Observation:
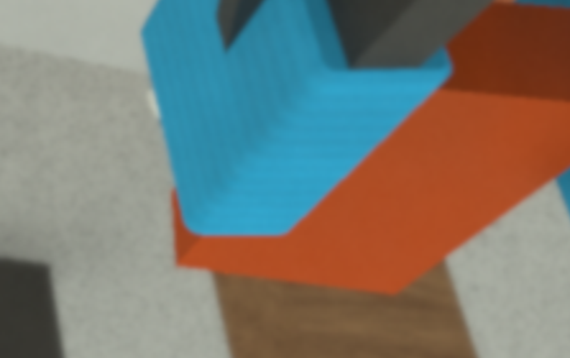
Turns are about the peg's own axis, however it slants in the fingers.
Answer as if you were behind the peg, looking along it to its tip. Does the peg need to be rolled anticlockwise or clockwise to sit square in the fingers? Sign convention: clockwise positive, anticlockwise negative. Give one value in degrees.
-8

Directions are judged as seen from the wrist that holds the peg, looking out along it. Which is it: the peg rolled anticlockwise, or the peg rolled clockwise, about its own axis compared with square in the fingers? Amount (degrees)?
clockwise, 8°

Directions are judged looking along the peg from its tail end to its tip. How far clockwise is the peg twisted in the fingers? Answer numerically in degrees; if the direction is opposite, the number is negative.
8

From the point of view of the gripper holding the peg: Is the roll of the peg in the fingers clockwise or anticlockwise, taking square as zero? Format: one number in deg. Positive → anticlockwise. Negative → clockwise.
-8
